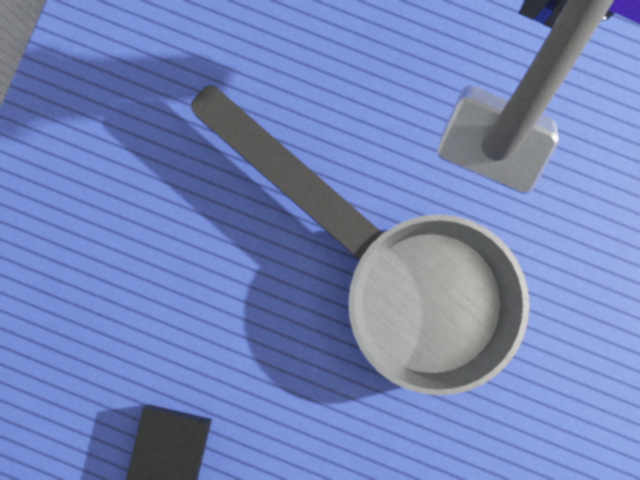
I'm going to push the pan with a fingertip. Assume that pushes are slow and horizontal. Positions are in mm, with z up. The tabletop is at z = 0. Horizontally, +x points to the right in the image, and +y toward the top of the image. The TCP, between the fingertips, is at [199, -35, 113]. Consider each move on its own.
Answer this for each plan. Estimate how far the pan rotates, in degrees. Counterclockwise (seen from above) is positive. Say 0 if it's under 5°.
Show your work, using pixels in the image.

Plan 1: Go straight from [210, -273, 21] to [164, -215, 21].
Center of mass: [415, 287]
Path: [528, 424] to [454, 331]
Looking along the push, its line passes 1 mm right of the center of mass.
That leaves almost no lever to turn it.
Answer: 0

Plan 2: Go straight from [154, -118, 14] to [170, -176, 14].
Center of mass: [415, 287]
Path: [436, 182] to [461, 271]
Looking along the push, its line passes 32 mm left of the center of mass.
Pushing on the left turns it clockwise.
Answer: -37

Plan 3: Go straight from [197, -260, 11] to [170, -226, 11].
Center of mass: [415, 287]
Path: [504, 401] to [461, 347]
The line of the push goes through the center of mass.
That leaves almost no lever to turn it.
Answer: 0
